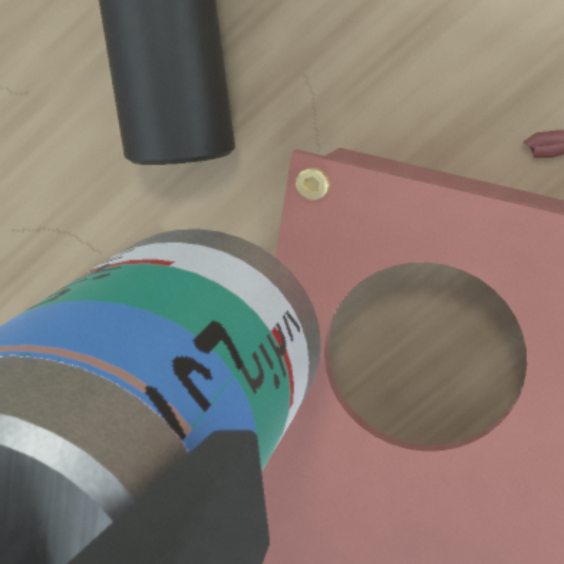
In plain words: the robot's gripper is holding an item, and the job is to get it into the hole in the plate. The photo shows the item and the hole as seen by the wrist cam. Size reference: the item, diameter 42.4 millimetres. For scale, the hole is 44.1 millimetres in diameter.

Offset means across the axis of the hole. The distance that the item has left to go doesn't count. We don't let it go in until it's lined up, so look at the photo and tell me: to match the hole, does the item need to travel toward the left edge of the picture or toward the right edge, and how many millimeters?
Toward the right edge, 35.6 mm
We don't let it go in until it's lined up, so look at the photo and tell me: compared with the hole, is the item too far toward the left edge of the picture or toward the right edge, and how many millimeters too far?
Toward the left edge, 35.6 mm
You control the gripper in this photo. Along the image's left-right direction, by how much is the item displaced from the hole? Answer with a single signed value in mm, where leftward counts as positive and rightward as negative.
+35.6 mm
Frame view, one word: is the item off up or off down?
up
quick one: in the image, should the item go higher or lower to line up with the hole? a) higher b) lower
b
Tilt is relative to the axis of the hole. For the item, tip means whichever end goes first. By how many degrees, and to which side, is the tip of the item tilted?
3° to the left
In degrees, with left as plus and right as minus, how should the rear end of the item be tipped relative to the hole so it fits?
+3°
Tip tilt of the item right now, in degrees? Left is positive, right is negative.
+3°
